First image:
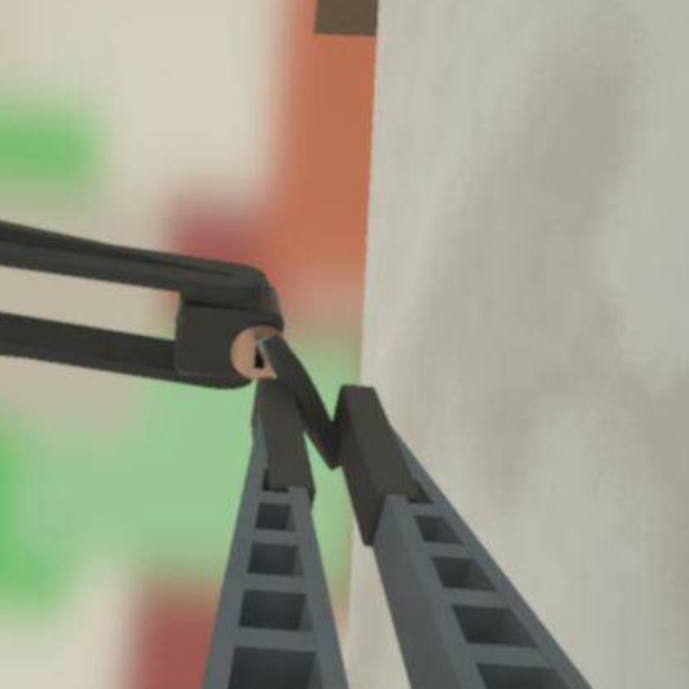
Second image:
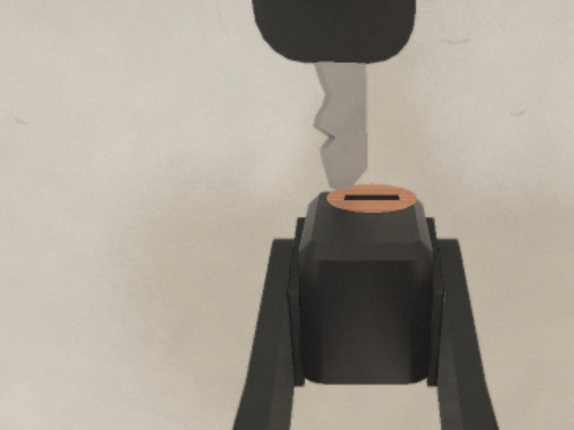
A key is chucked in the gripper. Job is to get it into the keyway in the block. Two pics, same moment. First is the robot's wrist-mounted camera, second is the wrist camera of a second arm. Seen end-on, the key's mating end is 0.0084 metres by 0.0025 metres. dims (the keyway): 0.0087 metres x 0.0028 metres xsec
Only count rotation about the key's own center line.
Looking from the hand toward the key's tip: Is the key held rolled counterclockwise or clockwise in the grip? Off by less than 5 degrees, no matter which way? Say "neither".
counterclockwise
